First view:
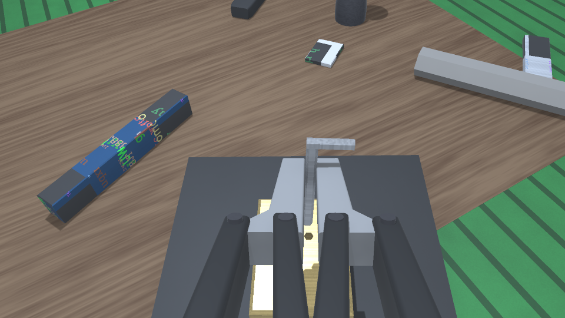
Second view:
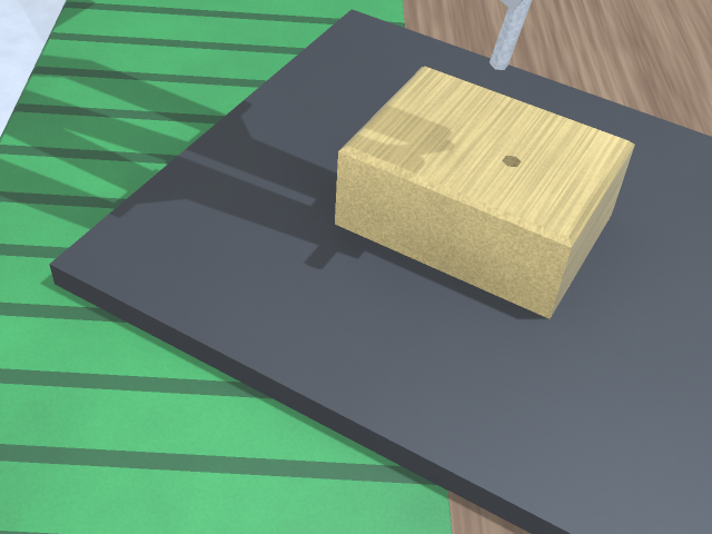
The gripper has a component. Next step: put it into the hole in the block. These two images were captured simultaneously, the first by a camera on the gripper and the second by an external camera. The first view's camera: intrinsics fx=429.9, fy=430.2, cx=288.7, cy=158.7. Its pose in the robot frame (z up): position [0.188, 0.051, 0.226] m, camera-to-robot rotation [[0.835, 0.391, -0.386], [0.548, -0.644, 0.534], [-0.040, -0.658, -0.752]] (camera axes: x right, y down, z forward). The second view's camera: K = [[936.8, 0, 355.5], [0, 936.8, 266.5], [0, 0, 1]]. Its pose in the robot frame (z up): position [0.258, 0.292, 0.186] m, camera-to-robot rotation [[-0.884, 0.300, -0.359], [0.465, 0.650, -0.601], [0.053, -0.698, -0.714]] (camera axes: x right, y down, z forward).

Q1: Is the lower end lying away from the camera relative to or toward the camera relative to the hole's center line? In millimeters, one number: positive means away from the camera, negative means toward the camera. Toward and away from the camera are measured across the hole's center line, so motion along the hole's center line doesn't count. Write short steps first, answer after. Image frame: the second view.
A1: The second view: lower end at [498, 64], hole at [511, 161]
The first view: lower end at [307, 222], hole at [308, 236]
Let g be the gap along the axis, d the offset away from the second view's camera, and s the offset to the right in the second view
s ≈ -8.0 mm
In the second view it looks 21.9 mm out along the axis: 0.79 g + 0.61 d + 0.01 s = 21.9
In the first view it looks -0.5 mm across the axis (right is positive): -0.96 d - 0.29 s = -0.5
Solving: g = 25.6 mm, d = 2.9 mm
Final answer: 2.9
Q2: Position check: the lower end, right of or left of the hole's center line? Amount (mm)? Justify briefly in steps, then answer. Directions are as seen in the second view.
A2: Lower end at [498, 64], hole at [511, 161]
Gap along the axis ≈ 25.6 mm
Pushed straight in, it lands at [482, 148]
Its miss has a component of 31.0 px left
Scale that way ≈ 3.89 px/mm
Offset = 31.0 / 3.89 = 8.0 mm
Final answer: 8.0 mm left
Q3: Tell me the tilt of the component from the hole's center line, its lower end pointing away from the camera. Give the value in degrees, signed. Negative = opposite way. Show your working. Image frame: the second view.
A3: If it were straight, the component would be seen about 58° from end-on
It's seen about 52° from end-on
Its tail end leans 58 - 52 = 6° toward the camera, so its lower end points away from the camera
Final answer: 6
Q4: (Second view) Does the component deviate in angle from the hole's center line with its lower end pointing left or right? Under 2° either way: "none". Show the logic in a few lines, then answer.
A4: Lower end at [498, 64]
10 mm back along its center line: [510, 31]
If it were straight, that would be at [505, 28]
The difference has a component of 5.5 px right
At about 4.32 px/mm, that's 5.5 / 4.32 = 1.3 mm
Its tail end leans asin(1.3 / 10) = 7° that way, so its lower end points left
Final answer: Left
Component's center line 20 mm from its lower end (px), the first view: [309, 191]
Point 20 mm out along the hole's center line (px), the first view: [308, 214]
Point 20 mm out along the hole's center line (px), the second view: [525, 96]
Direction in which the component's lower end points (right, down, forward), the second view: [-0.16, 0.60, 0.79]
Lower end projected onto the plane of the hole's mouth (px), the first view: [307, 251]
